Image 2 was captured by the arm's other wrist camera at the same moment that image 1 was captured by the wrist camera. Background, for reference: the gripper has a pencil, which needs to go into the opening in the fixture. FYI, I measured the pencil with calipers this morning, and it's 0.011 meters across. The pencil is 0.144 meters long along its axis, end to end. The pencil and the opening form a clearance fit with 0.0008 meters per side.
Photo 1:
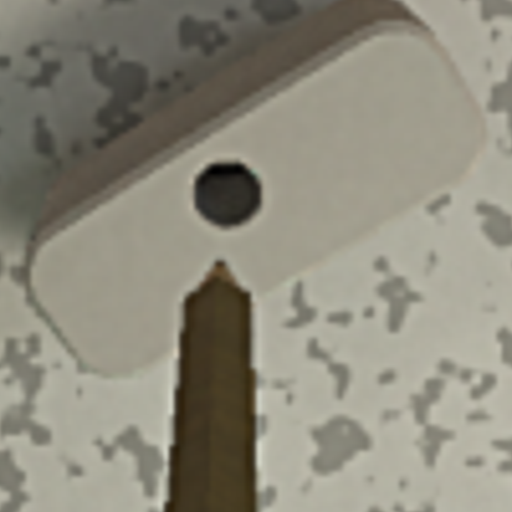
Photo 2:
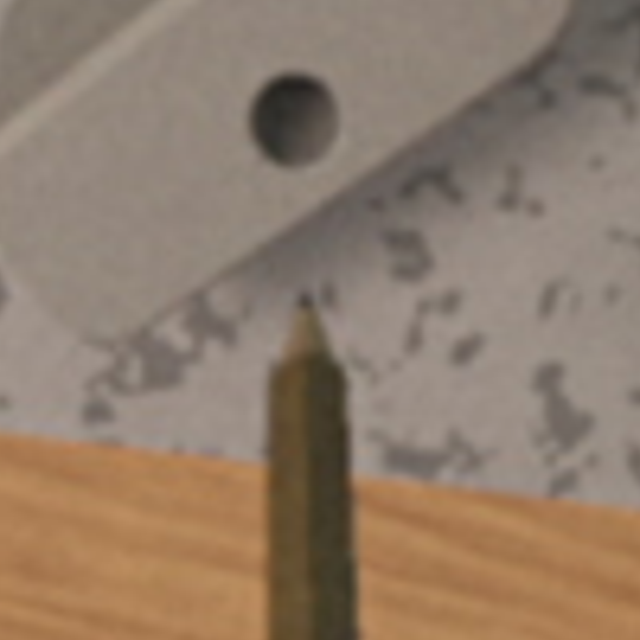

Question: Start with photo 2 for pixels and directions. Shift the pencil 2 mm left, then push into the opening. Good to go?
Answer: Not yet. Tilt the pencil's rear end 2 degrees farther from the camera, pivoting on its leading end. Then make that move, and push it straight in.
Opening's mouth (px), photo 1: [226, 194]
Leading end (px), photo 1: [220, 262]
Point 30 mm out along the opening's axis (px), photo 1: [229, 243]
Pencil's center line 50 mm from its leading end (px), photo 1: [216, 401]
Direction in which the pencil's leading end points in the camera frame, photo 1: [0.02, -0.50, 0.87]
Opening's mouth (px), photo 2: [296, 124]
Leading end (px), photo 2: [305, 297]
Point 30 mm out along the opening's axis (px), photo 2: [294, 249]
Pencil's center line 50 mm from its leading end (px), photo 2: [311, 547]
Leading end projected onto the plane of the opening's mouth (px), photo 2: [307, 125]
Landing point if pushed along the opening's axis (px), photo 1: [218, 193]

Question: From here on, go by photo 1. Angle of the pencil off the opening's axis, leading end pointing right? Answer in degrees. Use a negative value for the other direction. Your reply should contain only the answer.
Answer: +1

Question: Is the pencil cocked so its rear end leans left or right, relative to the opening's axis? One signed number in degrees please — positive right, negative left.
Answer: -1
